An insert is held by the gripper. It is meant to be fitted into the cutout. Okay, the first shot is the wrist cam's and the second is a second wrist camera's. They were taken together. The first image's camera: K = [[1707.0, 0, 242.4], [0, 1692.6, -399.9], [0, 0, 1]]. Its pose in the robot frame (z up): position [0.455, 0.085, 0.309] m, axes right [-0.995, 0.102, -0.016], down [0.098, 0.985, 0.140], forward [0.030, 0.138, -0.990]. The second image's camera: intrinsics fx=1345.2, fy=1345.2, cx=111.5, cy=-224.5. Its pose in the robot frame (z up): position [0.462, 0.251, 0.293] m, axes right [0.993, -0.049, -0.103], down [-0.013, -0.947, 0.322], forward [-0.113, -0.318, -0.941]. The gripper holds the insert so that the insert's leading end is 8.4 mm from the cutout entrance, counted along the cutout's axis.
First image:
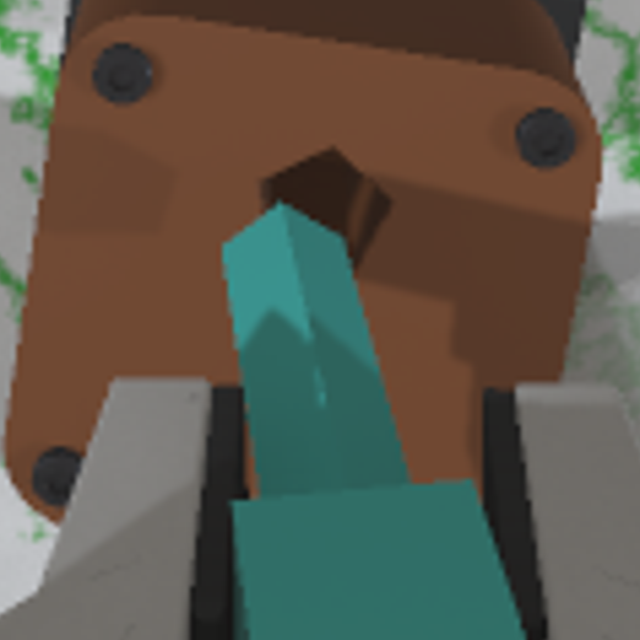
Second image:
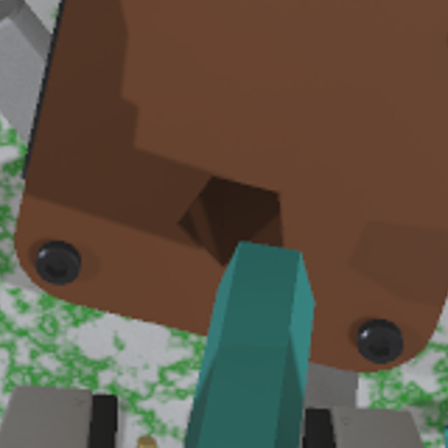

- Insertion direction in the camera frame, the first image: [0.02, -0.14, 0.99]
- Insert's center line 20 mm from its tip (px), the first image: (316, 421)
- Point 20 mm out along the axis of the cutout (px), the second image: (231, 358)
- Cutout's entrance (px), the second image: (234, 223)
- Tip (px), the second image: (267, 281)
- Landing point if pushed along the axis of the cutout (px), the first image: (281, 209)
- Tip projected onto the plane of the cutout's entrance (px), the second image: (266, 229)
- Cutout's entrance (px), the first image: (322, 213)
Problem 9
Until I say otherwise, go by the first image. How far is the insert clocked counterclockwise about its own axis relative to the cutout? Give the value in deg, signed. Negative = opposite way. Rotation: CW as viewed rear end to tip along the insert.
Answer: 10
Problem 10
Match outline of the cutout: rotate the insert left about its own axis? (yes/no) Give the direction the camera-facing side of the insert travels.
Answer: No
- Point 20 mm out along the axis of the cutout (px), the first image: (330, 346)
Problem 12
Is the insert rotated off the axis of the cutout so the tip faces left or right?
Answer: Left
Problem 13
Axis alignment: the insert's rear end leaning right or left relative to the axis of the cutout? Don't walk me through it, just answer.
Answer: Right
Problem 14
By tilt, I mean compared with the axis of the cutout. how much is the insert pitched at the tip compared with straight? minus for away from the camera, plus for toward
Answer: +3°
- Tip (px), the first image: (282, 260)
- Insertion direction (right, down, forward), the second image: [0.10, -0.32, 0.94]
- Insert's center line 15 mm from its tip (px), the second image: (250, 382)
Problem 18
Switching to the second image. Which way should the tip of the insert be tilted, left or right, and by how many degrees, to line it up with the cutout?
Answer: Left, 6 degrees
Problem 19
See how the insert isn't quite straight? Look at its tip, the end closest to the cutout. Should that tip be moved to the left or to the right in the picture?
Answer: Left
